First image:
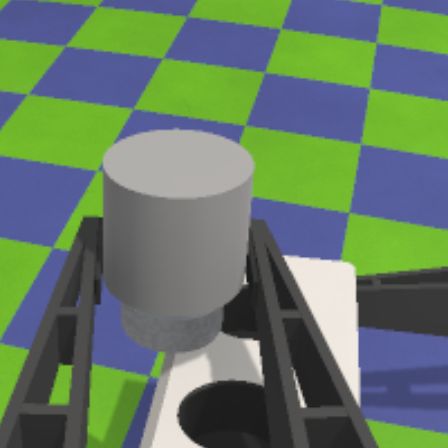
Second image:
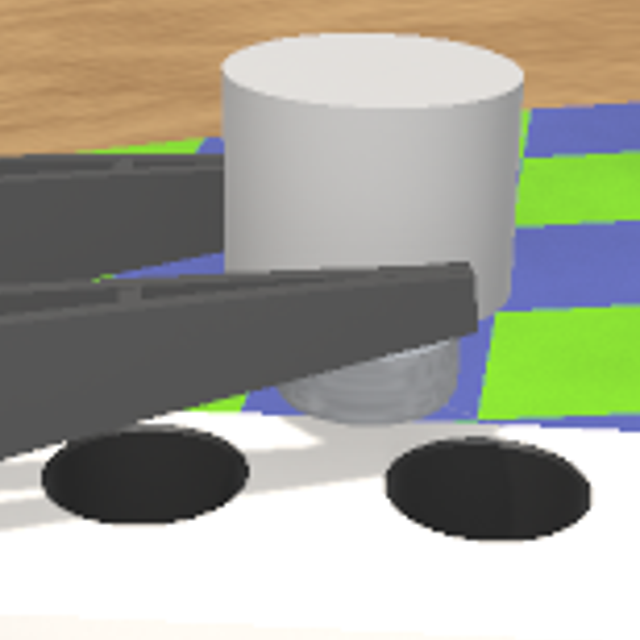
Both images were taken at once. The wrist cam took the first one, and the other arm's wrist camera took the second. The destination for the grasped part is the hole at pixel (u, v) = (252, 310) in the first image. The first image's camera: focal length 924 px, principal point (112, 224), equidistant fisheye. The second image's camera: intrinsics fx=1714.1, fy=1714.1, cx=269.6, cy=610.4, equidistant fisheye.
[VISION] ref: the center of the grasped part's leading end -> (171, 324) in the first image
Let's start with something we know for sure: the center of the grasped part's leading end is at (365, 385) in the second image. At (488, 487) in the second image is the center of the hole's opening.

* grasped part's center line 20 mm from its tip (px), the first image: (176, 222)
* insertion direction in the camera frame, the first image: [0.00, 0.88, 0.47]
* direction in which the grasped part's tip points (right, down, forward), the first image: [0.00, 0.88, 0.47]
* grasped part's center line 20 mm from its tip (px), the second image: (370, 185)
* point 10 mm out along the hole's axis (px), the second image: (496, 385)
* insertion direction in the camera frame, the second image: [0.00, 0.83, 0.56]
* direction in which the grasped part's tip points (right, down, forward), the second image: [0.00, 0.83, 0.56]
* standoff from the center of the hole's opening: 3 mm
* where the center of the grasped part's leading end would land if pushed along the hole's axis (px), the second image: (364, 411)
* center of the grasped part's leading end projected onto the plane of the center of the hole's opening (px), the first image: (170, 338)
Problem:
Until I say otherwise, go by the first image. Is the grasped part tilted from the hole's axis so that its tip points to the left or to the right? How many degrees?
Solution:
0.0 degrees
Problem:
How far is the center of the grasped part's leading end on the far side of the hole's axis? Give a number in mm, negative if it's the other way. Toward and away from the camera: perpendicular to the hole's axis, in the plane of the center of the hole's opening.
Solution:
-11
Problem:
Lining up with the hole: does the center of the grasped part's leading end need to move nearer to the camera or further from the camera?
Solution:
further
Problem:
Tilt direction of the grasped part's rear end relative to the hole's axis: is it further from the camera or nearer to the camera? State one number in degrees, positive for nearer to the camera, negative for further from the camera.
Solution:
0.0
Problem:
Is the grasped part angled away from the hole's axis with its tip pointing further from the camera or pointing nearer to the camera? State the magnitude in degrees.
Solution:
0.0 degrees
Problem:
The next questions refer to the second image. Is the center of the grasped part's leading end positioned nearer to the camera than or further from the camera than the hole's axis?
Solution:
further
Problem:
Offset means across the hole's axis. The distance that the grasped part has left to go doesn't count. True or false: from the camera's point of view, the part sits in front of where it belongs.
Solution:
False
